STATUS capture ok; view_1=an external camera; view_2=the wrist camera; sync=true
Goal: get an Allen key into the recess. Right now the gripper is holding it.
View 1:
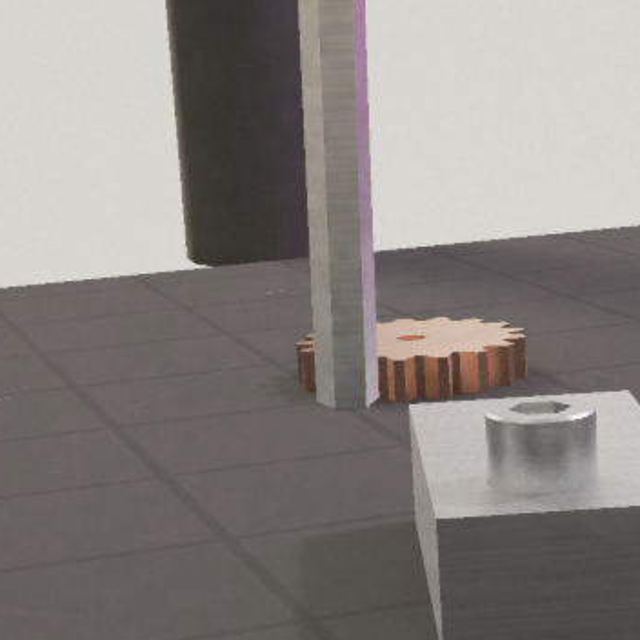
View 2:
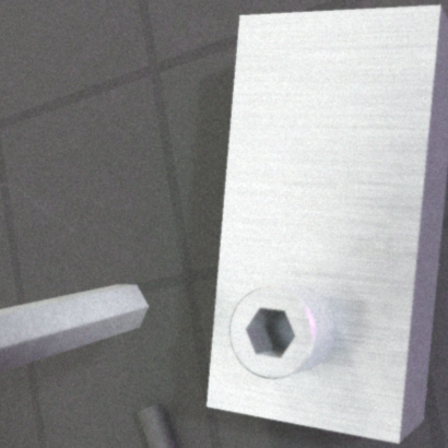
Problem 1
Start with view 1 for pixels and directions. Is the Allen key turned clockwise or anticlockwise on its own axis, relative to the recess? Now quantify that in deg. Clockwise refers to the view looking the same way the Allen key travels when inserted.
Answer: Anticlockwise, 5 degrees
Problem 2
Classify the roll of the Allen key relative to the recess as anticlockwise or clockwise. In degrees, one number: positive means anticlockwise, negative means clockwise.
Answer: 5
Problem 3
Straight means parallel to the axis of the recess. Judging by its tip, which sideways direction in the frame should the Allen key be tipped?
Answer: Right
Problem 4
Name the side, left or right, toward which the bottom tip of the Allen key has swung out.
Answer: left
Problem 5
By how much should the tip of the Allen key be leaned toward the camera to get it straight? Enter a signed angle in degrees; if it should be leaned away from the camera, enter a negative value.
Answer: 6°
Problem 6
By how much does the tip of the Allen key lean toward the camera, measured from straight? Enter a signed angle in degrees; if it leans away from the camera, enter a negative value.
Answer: -6°
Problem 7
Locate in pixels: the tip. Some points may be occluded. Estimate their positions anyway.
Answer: (347, 403)
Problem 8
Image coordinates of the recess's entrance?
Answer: (540, 407)
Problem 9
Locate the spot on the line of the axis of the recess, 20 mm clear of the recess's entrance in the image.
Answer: (534, 260)
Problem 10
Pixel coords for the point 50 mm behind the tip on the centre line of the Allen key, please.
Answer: (332, 25)
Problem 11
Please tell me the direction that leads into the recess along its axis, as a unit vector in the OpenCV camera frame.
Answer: [0.05, 0.96, 0.26]
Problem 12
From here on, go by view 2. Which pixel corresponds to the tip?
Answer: (129, 305)
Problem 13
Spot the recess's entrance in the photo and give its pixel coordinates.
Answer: (270, 332)
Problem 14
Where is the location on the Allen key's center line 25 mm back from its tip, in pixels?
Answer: (25, 333)
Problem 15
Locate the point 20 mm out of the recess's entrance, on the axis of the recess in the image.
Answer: (209, 344)
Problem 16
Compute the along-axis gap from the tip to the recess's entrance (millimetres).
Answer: 2 mm
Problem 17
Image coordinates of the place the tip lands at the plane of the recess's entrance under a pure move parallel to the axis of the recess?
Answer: (136, 305)
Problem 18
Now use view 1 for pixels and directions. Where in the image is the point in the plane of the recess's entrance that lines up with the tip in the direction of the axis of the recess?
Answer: (348, 417)
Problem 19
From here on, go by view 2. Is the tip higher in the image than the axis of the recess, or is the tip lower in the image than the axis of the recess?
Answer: Higher
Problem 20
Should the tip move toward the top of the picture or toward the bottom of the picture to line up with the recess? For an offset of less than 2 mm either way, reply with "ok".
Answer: Down
